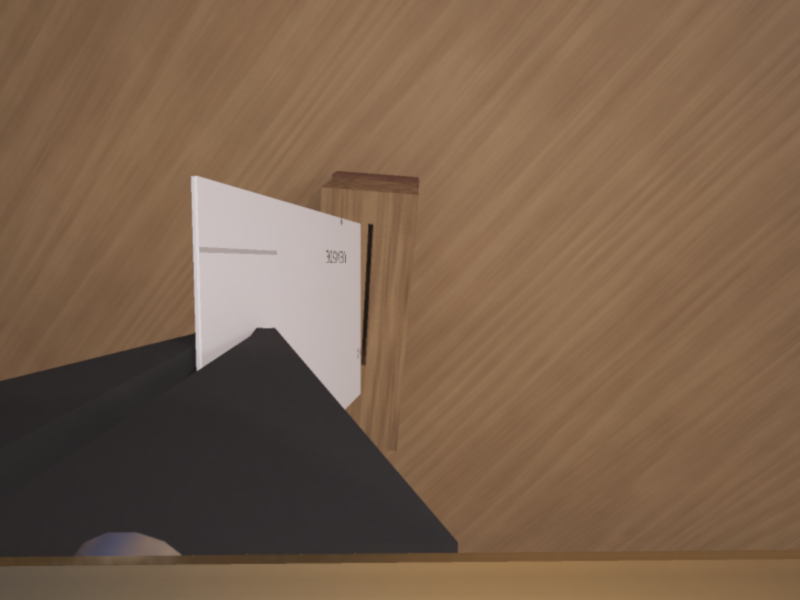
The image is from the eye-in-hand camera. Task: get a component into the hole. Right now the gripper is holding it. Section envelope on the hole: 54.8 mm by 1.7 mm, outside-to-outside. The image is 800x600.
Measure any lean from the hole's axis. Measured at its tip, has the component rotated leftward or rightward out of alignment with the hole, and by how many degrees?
Rightward, 13.4°

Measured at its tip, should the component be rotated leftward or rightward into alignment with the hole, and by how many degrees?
Leftward, 13.4°

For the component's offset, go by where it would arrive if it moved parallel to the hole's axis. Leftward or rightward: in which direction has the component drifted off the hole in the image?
Leftward

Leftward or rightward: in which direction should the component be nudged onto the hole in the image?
Rightward

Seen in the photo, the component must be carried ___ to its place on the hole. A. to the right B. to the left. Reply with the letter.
A

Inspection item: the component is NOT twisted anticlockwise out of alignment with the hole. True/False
False

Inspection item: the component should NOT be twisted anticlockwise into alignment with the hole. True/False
True

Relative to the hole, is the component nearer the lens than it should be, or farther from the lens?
Nearer

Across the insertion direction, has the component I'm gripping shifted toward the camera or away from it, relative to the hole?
It has shifted toward the camera.

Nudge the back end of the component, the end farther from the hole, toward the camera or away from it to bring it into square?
Away from it

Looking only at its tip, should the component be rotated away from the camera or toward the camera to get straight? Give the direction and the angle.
Toward the camera, 12.3°

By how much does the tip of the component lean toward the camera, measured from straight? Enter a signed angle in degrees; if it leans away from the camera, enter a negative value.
-12.3°
